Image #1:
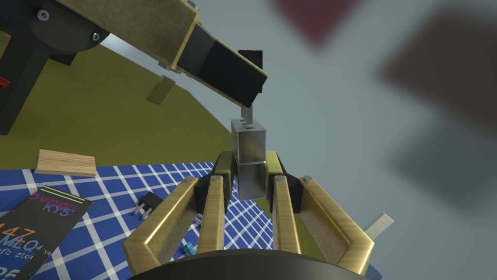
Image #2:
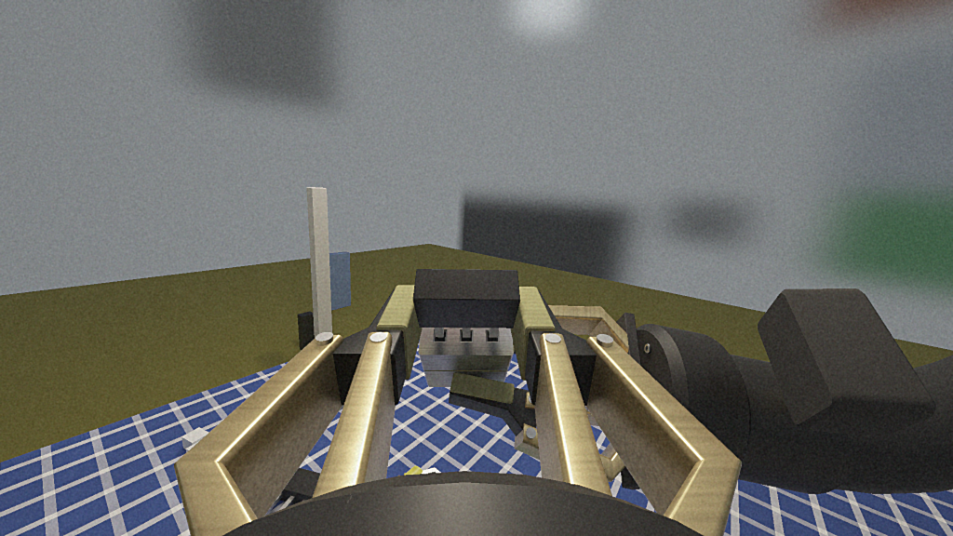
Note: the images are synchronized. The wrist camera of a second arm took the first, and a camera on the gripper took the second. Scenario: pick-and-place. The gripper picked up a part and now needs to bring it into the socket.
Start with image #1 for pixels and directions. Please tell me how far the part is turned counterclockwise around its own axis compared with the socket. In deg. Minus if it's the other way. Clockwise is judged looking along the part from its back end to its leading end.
0

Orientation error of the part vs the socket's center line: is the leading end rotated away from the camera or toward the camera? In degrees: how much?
0 deg
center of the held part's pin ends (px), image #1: (246, 120)
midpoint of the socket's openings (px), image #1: (246, 123)
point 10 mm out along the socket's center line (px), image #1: (245, 109)
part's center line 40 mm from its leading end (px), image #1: (245, 57)
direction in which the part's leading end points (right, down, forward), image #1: [0.01, 0.95, 0.30]
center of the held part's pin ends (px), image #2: (466, 333)
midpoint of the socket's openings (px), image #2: (466, 335)
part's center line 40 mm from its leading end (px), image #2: (467, 284)
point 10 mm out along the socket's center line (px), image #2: (466, 326)
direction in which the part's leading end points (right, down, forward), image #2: [-0.03, 0.59, 0.80]
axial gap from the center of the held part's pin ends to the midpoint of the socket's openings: 2.4 mm
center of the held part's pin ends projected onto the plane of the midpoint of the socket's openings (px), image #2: (466, 335)
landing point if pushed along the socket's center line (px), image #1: (246, 123)
